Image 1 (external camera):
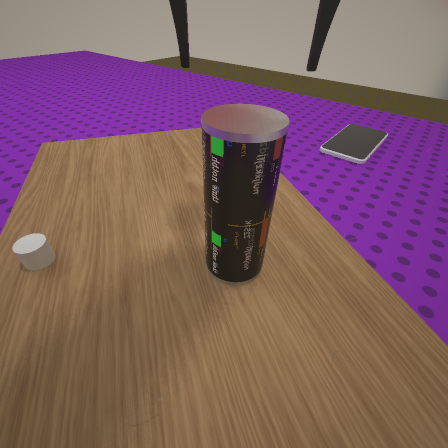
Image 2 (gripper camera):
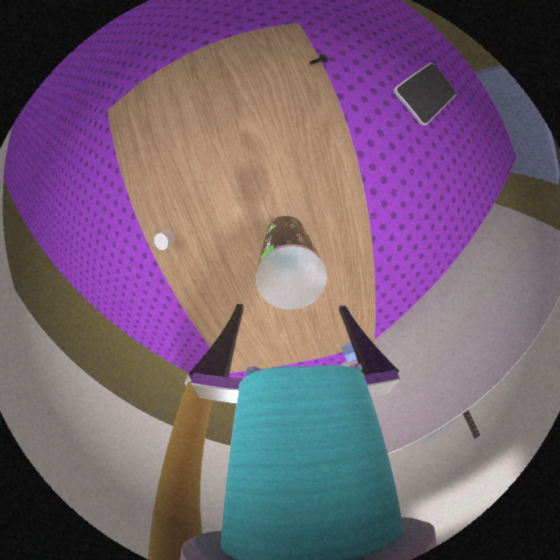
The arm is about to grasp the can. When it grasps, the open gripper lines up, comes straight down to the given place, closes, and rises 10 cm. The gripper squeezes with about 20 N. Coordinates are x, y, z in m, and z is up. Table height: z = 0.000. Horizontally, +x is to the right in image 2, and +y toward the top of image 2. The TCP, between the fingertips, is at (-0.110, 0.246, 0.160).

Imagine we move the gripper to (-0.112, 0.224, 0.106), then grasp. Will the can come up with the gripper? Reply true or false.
false
